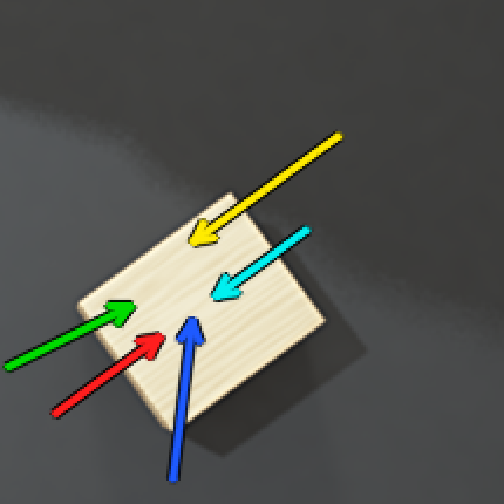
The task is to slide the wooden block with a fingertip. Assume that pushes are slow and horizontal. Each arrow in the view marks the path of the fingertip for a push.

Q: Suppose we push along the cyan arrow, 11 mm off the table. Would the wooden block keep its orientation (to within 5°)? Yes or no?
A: Yes
